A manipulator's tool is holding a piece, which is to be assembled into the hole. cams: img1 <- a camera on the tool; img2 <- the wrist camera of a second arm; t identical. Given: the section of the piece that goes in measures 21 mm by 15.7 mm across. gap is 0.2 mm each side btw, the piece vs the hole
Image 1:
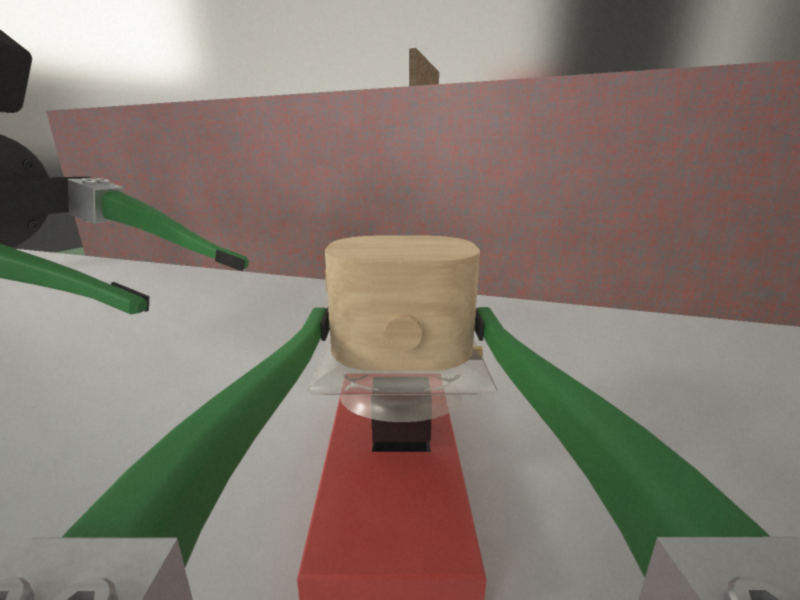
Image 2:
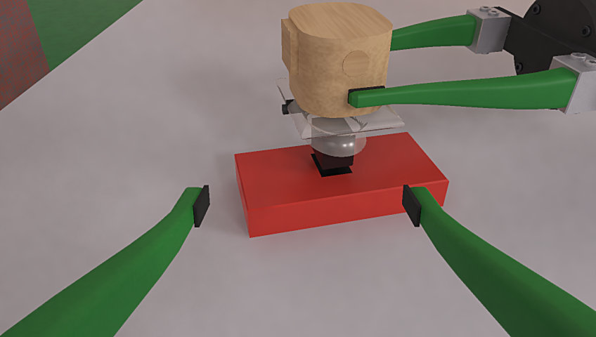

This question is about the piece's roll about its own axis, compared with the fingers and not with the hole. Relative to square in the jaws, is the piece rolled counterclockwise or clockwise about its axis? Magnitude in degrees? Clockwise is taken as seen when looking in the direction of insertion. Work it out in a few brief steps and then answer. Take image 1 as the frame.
Across its bottom, its midline runs from x=374, y=428 to x=427, y=428
Square in the fingers, that would run from x=374, y=428 to x=427, y=428
So it's rolled about 0°
Final answer: 0°
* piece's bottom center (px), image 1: x=401, y=428
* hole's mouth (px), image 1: x=401, y=437
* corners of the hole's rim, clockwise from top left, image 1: x=374, y=423, x=427, y=423, x=431, y=452, x=371, y=452
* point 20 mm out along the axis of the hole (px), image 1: x=401, y=391
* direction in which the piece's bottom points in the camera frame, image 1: [0.00, 0.95, 0.33]
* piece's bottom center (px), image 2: x=331, y=156
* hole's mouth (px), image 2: x=331, y=163
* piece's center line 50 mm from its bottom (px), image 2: x=336, y=63
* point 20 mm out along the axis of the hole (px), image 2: x=332, y=129
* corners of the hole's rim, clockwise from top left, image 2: x=310, y=153, x=339, y=150, x=352, y=172, x=321, y=177
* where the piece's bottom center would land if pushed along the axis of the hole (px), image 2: x=331, y=163
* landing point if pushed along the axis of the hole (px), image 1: x=401, y=437
